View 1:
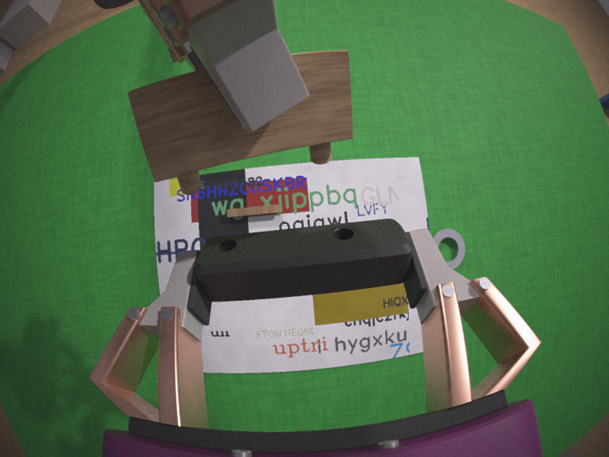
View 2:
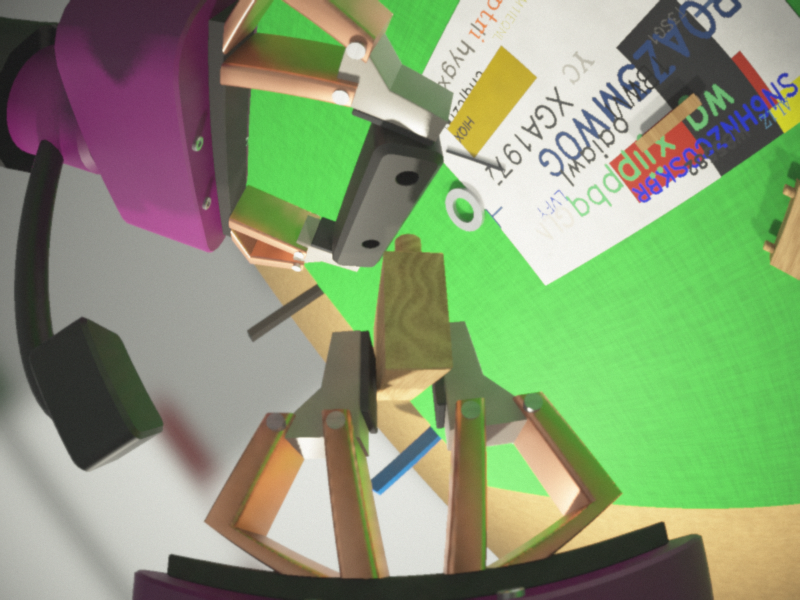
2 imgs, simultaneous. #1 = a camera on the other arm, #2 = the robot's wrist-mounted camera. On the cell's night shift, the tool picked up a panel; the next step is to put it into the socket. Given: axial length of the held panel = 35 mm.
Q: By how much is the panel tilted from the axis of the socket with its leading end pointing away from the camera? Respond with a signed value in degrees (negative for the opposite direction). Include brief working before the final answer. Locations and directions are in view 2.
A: Leading end at (399,274)
30 mm back along its center line: (402,372)
If it were straight, that would be at (406,373)
The difference has a component of 0.4 px towards the camera
At about 0.52 px/mm, that's 0.4 / 0.52 = 0.8 mm
Its tail end leans asin(0.8 / 30) = 2° that way, so its leading end points away from the camera
Final answer: 2

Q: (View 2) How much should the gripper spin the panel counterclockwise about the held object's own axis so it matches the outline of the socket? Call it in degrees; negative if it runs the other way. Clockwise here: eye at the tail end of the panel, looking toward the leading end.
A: -13

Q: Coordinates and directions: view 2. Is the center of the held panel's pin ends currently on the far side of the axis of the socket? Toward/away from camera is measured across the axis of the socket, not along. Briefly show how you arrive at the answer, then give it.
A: View 2: leading end at (399,274), socket at (386,215)
View 1: leading end at (257,174), socket at (284,239)
Let g be the gap along the axis, d the offset away from view 2's camera, and s the offset to the right in view 2
s ≈ 2.6 mm
In view 2 it looks 18.1 mm out along the axis: 0.84 g + 0.55 d - 0.01 s = 18.1
In view 1 it looks -5.1 mm across the axis (right is positive): 0.97 d - 0.24 s = -5.1
Solving: g = 24.6 mm, d = -4.6 mm
Final answer: No

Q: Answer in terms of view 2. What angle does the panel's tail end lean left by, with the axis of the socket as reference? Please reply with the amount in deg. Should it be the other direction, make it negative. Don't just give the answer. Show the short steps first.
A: Leading end at (399,274)
30 mm back along its center line: (402,372)
If it were straight, that would be at (406,373)
The difference has a component of 4.5 px left
At about 3.6 px/mm, that's 4.5 / 3.6 = 1.2 mm
Its tail end leans asin(1.2 / 30) = 2° that way, so its leading end points right
Final answer: 2

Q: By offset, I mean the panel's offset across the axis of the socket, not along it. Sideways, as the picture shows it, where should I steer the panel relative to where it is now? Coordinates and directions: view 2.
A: Further left

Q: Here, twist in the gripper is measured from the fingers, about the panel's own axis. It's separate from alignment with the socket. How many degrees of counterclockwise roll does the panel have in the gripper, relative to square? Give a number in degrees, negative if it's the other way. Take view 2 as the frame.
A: -9
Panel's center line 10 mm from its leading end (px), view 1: (251,144)
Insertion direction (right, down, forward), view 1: [0.09, 0.84, 0.54]
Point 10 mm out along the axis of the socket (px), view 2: (388,240)
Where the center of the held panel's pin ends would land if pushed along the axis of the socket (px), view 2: (393,207)
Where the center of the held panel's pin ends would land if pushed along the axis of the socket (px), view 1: (269,239)
